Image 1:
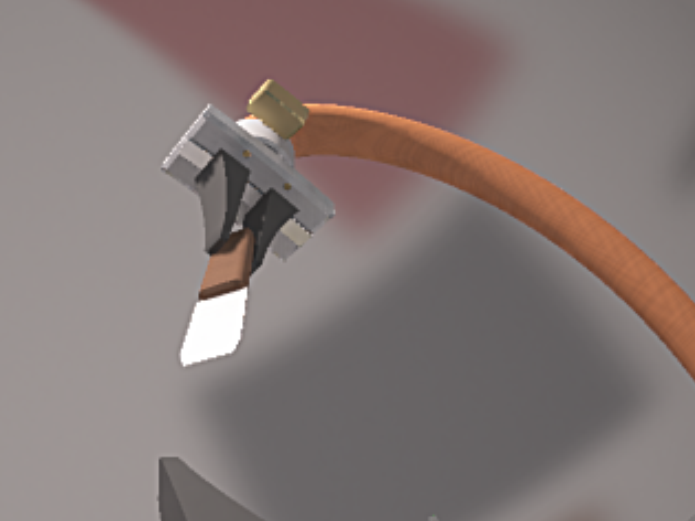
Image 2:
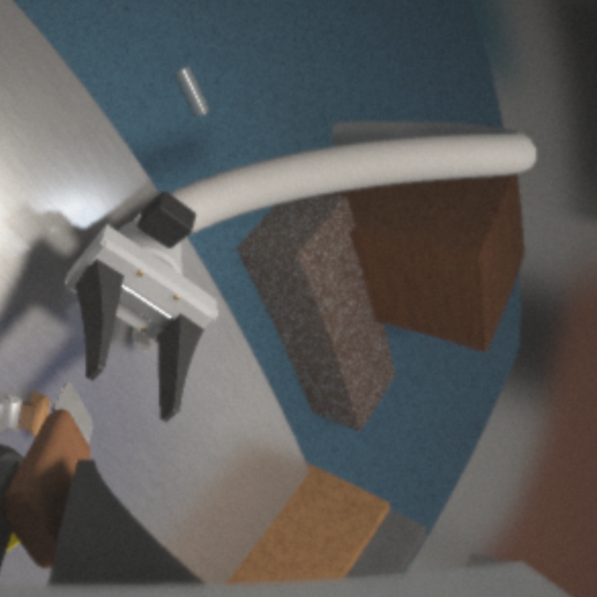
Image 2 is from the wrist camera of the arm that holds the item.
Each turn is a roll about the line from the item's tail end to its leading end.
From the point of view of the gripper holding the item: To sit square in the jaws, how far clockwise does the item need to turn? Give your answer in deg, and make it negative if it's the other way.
29
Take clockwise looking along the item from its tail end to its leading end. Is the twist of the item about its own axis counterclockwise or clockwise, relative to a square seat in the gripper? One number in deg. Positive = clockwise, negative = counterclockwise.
-29
